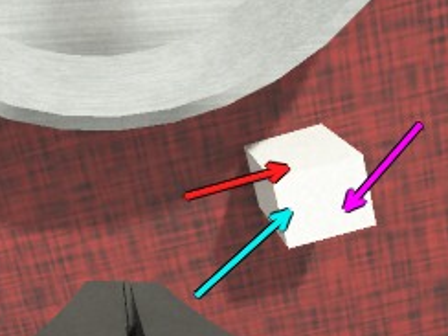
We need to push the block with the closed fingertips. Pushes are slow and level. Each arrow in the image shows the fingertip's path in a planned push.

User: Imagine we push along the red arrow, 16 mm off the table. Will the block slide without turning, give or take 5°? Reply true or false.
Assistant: false
